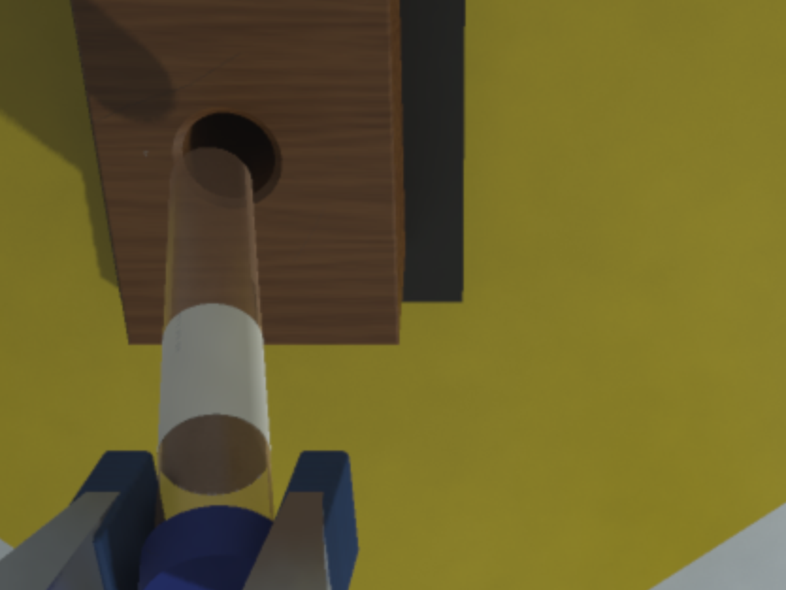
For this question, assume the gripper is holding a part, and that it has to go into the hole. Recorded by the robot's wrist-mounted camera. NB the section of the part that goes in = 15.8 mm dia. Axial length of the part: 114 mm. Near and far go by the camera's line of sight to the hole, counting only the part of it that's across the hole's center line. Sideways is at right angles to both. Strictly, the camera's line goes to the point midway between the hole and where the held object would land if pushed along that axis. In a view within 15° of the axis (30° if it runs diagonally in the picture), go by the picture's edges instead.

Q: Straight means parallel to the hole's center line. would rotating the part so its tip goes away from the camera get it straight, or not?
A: yes
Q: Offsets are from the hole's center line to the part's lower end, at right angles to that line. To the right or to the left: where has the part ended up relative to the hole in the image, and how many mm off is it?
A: To the left, 1.2 mm
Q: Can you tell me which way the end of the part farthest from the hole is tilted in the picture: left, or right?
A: Right
